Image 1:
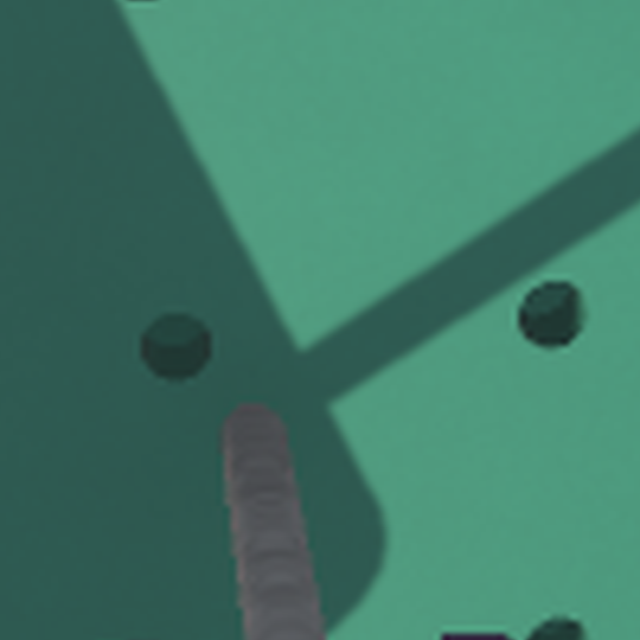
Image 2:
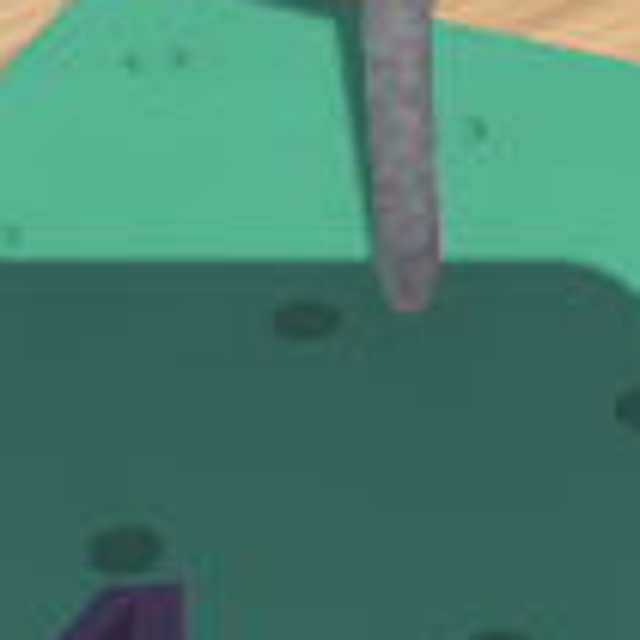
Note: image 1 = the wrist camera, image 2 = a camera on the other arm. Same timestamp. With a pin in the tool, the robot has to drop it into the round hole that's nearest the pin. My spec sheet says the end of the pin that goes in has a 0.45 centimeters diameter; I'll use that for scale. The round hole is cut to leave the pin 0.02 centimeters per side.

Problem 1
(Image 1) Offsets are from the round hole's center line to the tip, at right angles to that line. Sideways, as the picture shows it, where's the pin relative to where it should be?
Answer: Too far right

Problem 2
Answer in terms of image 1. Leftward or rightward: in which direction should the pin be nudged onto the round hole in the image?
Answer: Leftward

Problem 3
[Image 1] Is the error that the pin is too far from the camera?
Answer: Yes
